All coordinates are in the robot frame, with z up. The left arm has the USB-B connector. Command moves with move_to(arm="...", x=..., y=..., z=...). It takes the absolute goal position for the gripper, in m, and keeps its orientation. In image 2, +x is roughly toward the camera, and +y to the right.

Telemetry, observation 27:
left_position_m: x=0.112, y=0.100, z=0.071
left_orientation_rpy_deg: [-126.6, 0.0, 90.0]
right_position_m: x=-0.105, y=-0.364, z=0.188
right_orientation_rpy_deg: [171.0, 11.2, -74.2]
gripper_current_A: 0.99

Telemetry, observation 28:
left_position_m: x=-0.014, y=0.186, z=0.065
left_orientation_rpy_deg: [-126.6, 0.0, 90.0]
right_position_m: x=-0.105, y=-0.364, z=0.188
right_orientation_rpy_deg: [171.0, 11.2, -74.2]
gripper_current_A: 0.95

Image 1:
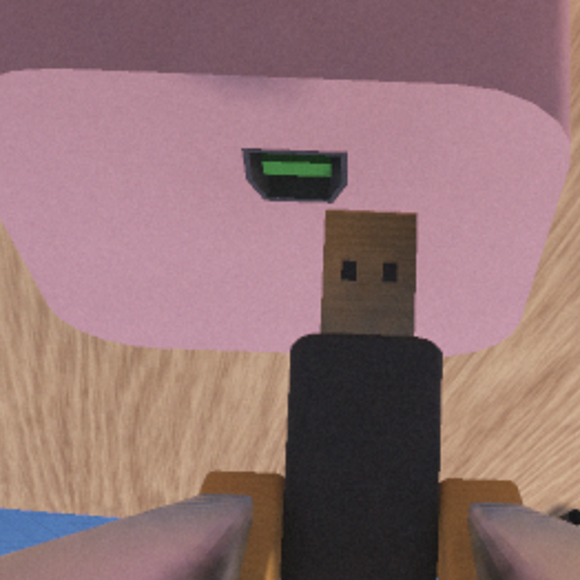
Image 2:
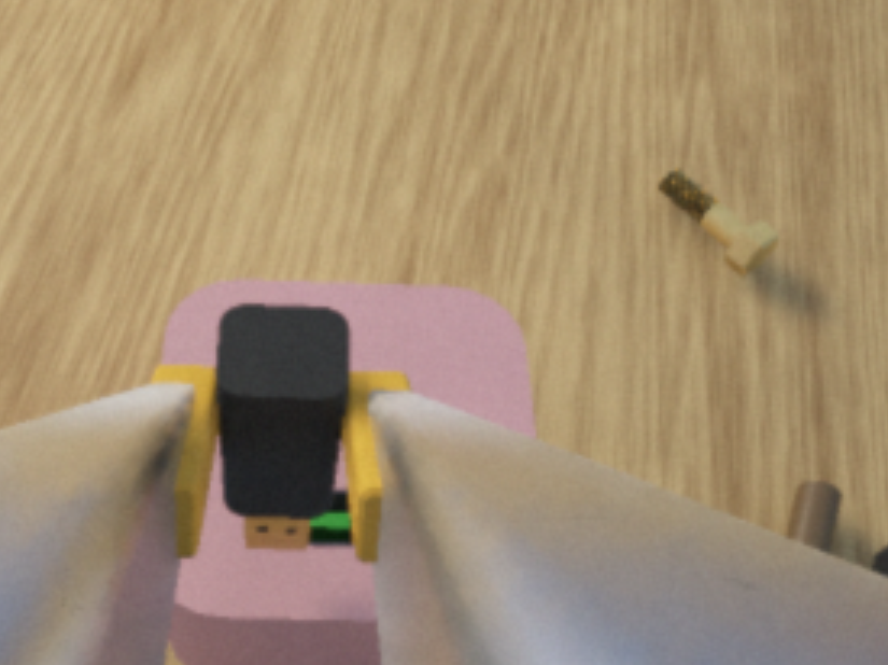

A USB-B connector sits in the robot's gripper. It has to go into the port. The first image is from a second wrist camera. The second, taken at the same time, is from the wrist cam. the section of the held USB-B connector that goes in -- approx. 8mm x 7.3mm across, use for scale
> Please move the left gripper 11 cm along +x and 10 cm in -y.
move_to(arm="left", x=0.096, y=0.086, z=0.065)
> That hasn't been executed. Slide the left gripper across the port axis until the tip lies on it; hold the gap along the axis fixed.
move_to(arm="left", x=-0.019, y=0.193, z=0.065)
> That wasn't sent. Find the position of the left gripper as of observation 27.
x=0.112, y=0.100, z=0.071
